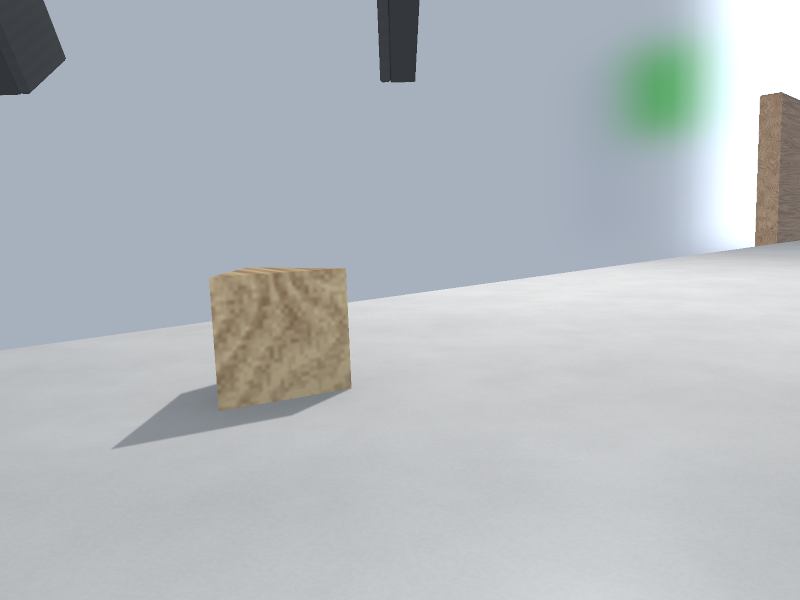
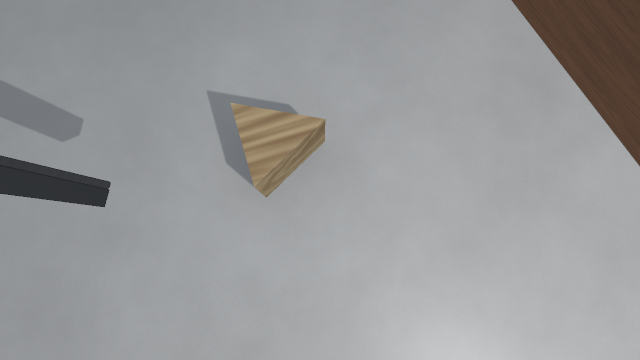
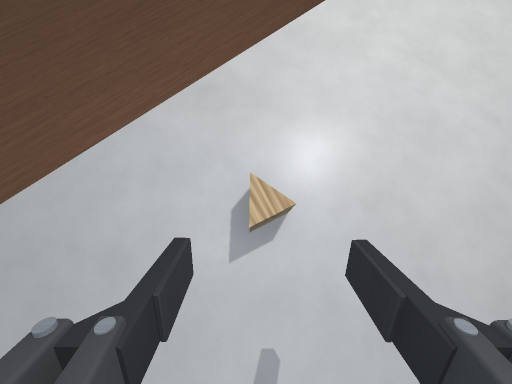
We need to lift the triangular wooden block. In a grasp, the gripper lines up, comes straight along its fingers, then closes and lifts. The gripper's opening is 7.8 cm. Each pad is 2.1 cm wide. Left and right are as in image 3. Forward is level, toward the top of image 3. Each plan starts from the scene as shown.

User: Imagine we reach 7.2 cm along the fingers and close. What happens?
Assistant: It's held firmly, and lifts cleanly.

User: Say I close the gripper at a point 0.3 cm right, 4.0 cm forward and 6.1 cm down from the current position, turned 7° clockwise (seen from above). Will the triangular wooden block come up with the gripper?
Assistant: Yes

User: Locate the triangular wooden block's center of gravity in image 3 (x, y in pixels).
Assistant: [263, 205]

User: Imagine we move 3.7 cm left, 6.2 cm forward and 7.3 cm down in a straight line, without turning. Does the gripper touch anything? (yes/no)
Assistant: yes

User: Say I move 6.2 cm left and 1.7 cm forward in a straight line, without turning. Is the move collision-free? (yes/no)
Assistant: yes

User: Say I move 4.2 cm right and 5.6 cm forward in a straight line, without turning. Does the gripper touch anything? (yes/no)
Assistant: no

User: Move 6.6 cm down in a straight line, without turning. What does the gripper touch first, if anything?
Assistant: Nothing
